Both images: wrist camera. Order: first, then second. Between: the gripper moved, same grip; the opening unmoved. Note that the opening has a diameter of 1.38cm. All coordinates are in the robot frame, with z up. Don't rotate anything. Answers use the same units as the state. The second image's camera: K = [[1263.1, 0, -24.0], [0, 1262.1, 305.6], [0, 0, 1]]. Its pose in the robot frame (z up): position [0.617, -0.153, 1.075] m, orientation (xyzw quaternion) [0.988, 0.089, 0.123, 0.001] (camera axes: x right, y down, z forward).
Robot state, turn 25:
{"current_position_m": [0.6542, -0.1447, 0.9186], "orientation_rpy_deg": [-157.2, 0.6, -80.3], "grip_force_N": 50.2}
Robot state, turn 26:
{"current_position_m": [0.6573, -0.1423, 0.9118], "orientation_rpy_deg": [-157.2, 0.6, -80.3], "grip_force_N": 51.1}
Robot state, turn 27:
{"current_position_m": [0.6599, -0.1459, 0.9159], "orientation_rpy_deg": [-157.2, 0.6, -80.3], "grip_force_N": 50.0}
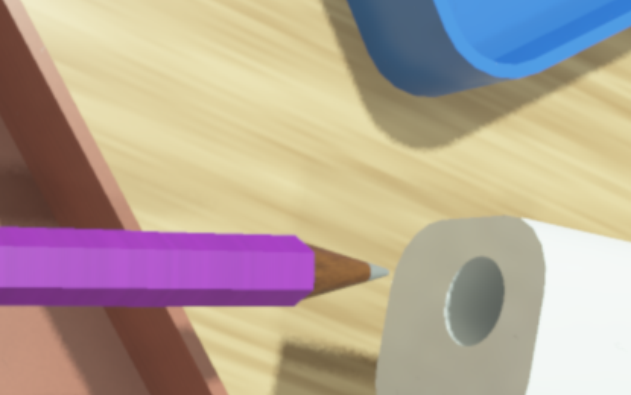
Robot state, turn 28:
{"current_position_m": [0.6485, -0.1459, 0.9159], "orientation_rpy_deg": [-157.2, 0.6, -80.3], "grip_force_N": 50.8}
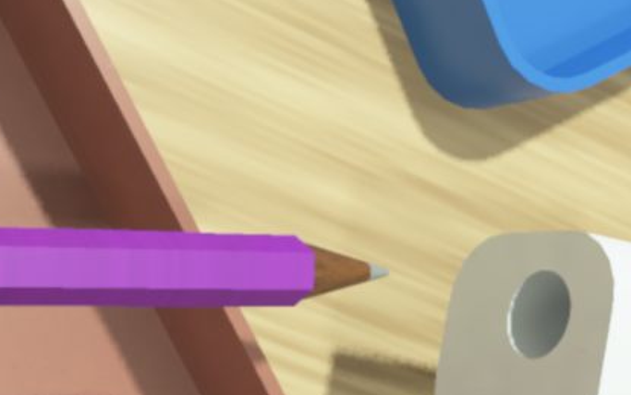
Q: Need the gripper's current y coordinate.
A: -0.1459 m

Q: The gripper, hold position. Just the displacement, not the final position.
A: [0.0000, 0.0000, 0.0000]

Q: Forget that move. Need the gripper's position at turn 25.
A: [0.6542, -0.1447, 0.9186]
